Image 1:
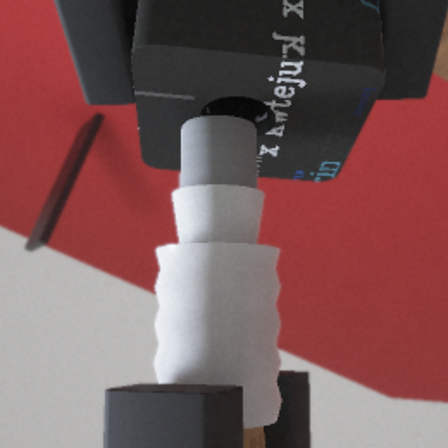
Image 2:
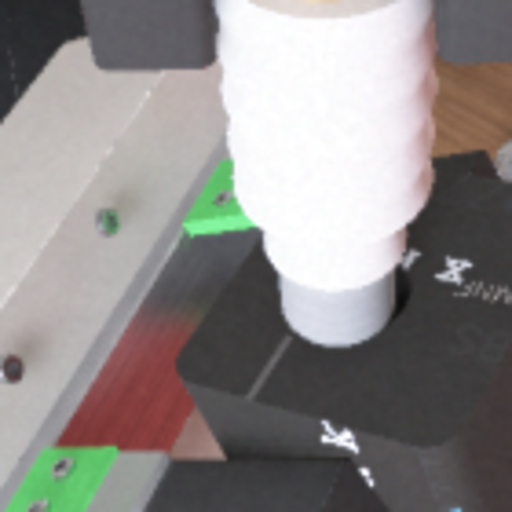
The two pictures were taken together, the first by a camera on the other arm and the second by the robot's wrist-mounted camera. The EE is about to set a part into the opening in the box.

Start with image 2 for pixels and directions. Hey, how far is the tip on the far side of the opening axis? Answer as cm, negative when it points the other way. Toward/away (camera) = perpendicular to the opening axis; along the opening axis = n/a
-0.26

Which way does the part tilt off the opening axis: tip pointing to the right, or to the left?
Left

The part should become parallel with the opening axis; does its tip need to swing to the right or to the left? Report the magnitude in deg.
Right, 12°

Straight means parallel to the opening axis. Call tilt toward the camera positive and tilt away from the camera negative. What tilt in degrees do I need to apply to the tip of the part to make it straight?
+8°

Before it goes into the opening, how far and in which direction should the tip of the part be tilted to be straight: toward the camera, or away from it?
8° toward the camera
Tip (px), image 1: [219, 127]
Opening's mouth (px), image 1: [238, 118]
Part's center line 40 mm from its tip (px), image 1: [218, 323]
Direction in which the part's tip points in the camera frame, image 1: [-0.01, -0.99, 0.16]
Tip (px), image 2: [338, 303]
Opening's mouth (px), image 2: [356, 296]
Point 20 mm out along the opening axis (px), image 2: [317, 194]
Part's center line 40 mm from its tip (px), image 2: [329, 84]
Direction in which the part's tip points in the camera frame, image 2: [-0.01, 0.61, 0.80]
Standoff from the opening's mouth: 0.26 cm
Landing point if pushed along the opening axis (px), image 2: [343, 315]
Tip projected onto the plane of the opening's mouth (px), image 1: [219, 116]
